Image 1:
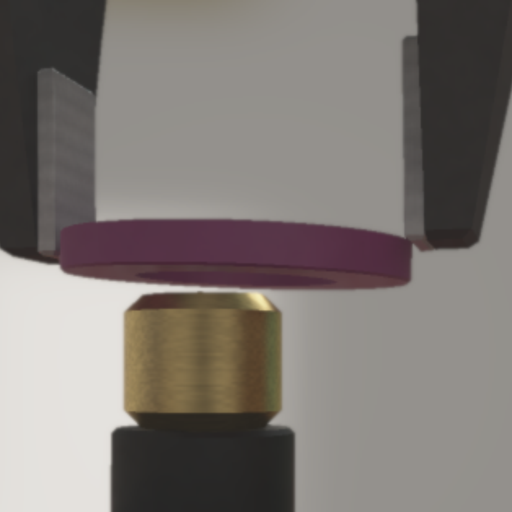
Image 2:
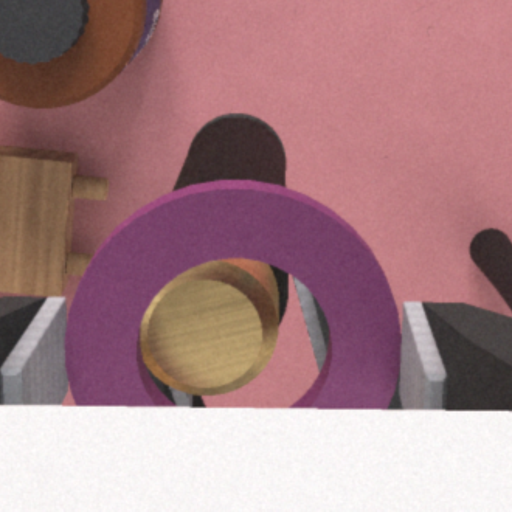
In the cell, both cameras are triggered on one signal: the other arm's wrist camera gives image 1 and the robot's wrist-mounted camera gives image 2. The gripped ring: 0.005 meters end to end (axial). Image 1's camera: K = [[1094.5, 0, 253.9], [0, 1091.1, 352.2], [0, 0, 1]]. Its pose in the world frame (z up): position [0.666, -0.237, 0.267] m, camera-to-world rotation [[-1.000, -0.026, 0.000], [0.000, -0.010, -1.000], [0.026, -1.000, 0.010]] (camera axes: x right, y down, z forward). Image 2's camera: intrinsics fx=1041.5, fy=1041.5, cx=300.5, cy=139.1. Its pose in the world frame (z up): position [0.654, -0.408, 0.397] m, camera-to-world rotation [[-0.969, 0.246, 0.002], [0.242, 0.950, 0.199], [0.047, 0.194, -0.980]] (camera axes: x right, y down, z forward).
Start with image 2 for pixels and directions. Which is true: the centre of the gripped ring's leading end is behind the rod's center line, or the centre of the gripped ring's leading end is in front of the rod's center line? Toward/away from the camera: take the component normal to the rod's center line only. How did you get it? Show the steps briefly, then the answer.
Image 2: leading end at (234, 336), rod at (205, 334)
Image 1: leading end at (235, 279), rod at (203, 295)
Let g be the gap along the axis, d the offset away from image 2's camera, and s the offset to the right in image 2
s ≈ 3.7 mm
In image 2 it looks -0.3 mm out along the axis: 0.38 g + 0.93 d - 0.03 s = -0.3
In image 1 it looks 1.9 mm out along the axis: 1.0 g + 0.06 d + 0.03 s = 1.9
Solving: g = 1.8 mm, d = -1.0 mm
=> In front

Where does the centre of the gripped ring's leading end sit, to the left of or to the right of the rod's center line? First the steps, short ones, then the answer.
Leading end at (234, 336), rod at (205, 334)
Gap along the axis ≈ 1.9 mm
Pushed straight on, it lands at (235, 331)
Its miss has a component of 29.7 px to the right
Scale that way ≈ 8.06 px/mm
Offset = 29.7 / 8.06 = 3.7 mm
=> Right

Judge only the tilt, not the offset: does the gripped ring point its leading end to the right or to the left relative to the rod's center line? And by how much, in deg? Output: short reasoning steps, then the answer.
Leading end at (234, 336)
10 mm back along its center line: (234, 371)
If it were straight, that would be at (231, 370)
The difference has a component of 3.3 px to the right
At about 8.85 px/mm, that's 3.3 / 8.85 = 0.4 mm
Its back end leans asin(0.4 / 10) = 2° that way, so its leading end points to the left
=> 2° left

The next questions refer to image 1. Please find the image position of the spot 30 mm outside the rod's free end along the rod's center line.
(203, 37)

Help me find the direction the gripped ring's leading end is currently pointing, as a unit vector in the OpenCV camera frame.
[-0.03, 1.00, 0.00]

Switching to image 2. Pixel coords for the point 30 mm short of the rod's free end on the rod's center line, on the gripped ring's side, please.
(183, 452)

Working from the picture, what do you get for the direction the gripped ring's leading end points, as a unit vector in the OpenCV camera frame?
[-0.06, -0.20, 0.98]

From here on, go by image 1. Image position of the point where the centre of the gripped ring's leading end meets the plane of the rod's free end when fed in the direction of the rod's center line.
(235, 295)
